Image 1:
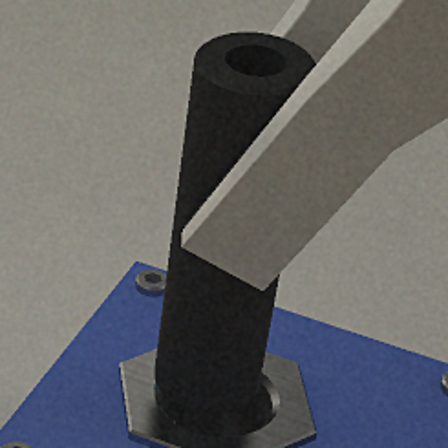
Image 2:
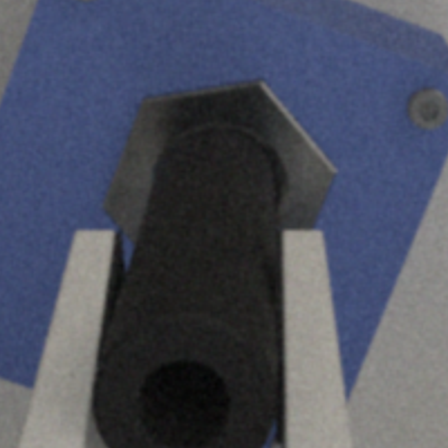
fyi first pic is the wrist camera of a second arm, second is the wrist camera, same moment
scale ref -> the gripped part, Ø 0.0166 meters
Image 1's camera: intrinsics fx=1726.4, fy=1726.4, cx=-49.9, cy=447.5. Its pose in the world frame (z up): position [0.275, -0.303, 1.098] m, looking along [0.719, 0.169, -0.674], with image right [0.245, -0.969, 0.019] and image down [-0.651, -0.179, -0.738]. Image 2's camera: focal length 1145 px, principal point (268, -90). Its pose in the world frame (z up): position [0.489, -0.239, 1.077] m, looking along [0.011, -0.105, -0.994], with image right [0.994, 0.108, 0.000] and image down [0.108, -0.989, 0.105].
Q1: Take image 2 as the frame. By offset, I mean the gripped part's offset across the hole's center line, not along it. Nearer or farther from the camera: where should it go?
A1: farther

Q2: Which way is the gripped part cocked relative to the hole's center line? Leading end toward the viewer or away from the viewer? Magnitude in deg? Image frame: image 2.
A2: 0.0°

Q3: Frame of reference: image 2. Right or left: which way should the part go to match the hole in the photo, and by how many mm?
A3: Right, 0.8 mm

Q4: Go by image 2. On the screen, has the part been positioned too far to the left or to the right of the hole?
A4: It has been positioned too far to the left.
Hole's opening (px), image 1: (216, 395)
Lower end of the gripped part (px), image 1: (206, 377)
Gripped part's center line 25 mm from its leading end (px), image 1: (226, 248)
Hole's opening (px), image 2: (219, 191)
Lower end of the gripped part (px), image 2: (214, 186)
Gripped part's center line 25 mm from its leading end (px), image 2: (203, 261)
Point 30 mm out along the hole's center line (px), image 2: (207, 281)
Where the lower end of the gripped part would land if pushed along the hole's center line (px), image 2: (215, 177)
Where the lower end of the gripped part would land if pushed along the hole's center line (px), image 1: (203, 396)
